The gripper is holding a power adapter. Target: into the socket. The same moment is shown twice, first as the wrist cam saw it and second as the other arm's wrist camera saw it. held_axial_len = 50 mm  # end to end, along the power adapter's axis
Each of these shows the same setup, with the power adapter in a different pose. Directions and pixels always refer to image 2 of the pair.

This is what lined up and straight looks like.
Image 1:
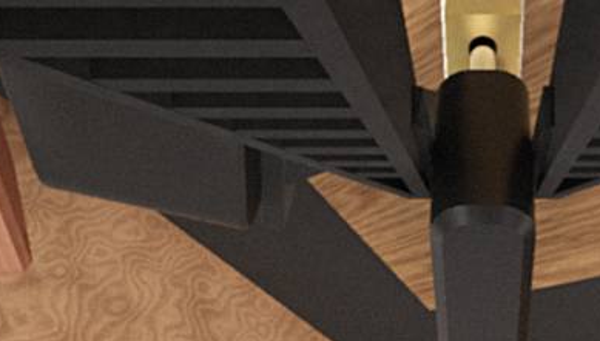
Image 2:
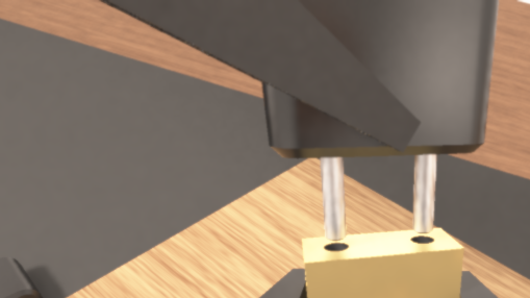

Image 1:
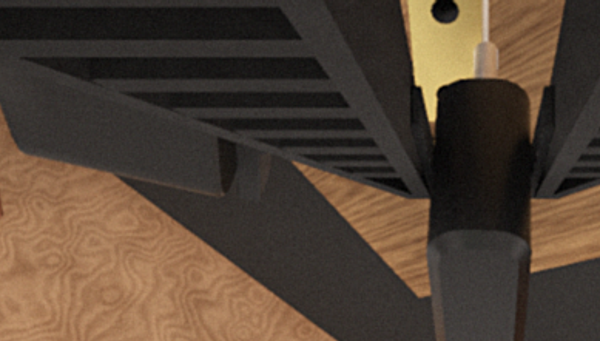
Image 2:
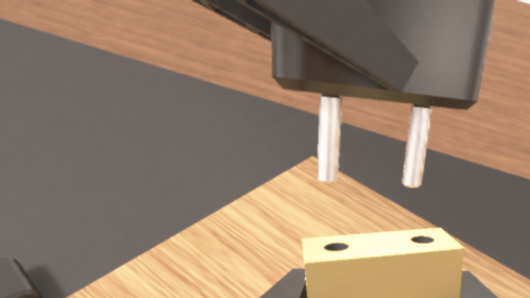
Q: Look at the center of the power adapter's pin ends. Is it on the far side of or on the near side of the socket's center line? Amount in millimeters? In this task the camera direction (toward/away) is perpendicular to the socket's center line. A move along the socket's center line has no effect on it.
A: Far side, 7.5 mm
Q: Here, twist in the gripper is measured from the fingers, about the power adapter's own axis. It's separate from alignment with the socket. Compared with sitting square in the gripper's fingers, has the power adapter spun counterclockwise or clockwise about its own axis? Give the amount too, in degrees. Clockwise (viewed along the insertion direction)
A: 0°
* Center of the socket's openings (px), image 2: (380, 243)
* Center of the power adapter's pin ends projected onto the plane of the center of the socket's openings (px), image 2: (371, 232)
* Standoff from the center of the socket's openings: 11.3 mm

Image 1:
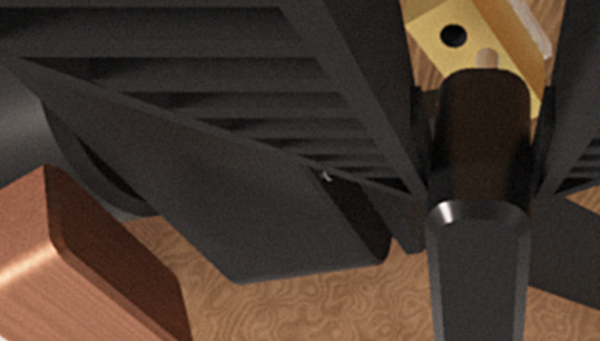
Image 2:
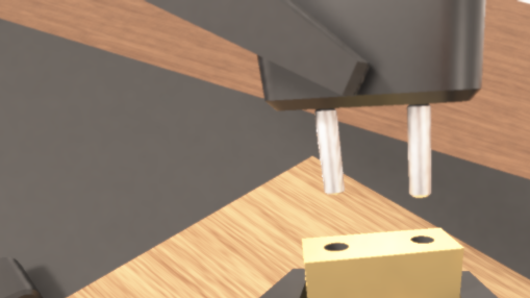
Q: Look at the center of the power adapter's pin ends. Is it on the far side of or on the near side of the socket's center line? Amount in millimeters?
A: Far side, 1.9 mm
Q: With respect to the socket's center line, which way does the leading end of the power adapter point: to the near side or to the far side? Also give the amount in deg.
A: Far side, 1°
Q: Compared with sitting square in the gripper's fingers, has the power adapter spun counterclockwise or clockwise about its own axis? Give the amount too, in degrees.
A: 0°
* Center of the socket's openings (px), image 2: (380, 243)
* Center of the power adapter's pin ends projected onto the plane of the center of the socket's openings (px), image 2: (376, 240)
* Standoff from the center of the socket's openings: 10.3 mm
